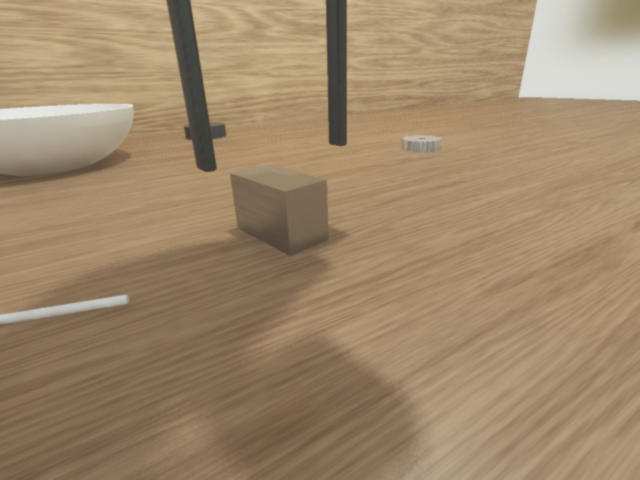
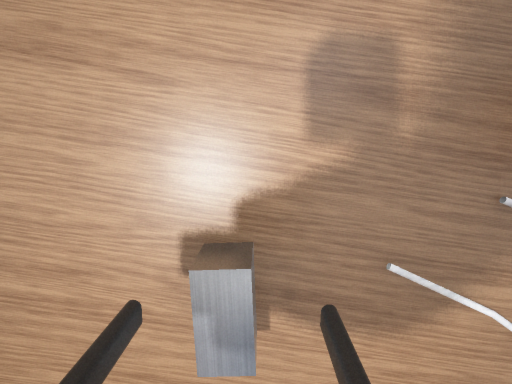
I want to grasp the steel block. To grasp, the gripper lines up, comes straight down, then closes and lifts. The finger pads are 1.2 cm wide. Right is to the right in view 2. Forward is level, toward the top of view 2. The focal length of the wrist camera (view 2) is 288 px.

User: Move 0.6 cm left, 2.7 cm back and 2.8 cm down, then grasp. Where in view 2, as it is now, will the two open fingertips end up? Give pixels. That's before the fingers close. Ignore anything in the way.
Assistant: (157, 329) and (294, 332)

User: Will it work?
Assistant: Yes

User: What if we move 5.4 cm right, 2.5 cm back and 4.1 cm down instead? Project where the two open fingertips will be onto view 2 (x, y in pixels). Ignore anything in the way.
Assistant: (277, 311) and (404, 314)

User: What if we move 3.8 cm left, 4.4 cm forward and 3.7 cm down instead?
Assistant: (90, 184) and (229, 187)

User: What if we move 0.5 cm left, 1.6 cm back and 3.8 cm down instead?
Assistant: (165, 298) and (294, 301)

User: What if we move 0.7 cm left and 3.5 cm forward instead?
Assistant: (117, 224) and (304, 227)

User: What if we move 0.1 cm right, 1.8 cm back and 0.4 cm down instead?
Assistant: (152, 347) and (319, 352)

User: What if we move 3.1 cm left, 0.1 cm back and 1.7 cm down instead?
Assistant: (89, 293) and (241, 296)

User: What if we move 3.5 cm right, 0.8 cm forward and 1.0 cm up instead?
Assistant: (231, 308) and (429, 313)
